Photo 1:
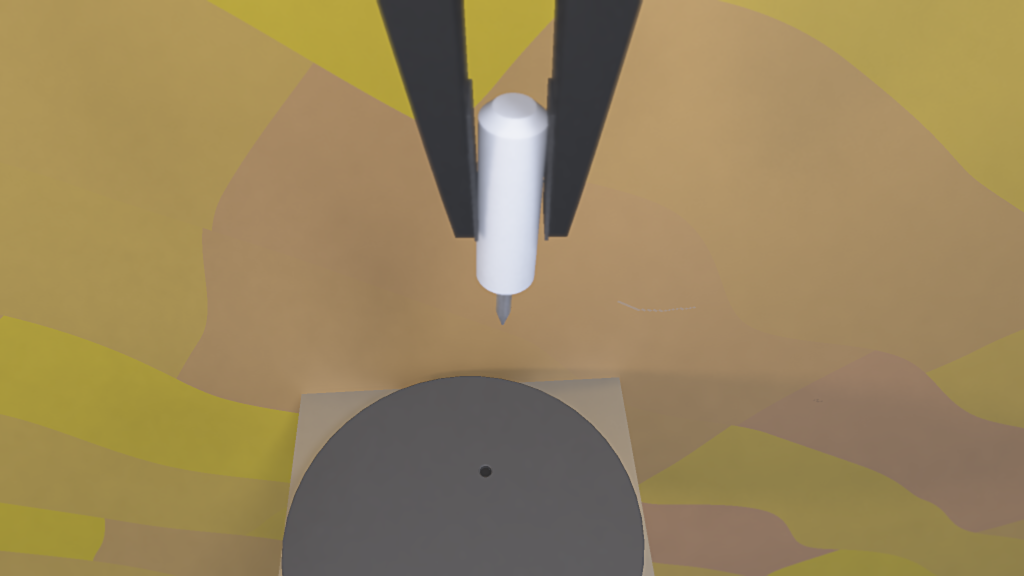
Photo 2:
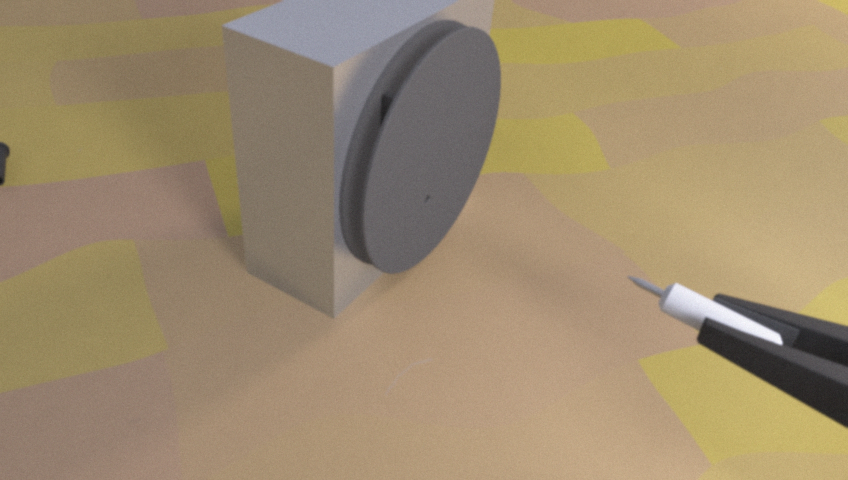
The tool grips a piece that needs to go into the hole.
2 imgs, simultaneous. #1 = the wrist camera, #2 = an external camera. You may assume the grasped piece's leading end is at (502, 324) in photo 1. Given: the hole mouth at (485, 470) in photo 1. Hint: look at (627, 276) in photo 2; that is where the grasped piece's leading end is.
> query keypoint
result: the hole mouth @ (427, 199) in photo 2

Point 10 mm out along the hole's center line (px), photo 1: (484, 454)
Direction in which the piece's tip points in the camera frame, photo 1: [-0.04, 0.67, 0.74]
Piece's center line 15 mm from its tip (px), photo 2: (669, 297)
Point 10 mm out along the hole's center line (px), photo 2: (449, 209)
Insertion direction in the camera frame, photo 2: [-0.85, -0.39, 0.36]
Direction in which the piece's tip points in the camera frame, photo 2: [-0.82, -0.45, 0.36]
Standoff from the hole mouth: 81 mm
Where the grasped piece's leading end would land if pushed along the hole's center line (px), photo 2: (422, 188)
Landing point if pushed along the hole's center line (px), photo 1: (504, 495)

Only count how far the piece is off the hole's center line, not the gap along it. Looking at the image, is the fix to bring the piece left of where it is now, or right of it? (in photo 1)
The fix is to bring it left.

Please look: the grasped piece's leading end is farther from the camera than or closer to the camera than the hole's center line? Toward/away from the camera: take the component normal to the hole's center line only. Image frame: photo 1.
Closer

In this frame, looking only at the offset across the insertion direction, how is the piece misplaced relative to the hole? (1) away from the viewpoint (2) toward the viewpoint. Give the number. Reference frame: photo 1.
2

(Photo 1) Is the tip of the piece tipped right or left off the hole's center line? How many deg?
2° left

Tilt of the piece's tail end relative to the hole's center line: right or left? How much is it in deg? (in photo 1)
2° right

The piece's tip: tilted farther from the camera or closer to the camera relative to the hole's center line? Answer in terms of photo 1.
Closer

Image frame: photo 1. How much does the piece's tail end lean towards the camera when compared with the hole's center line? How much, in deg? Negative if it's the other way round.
-3
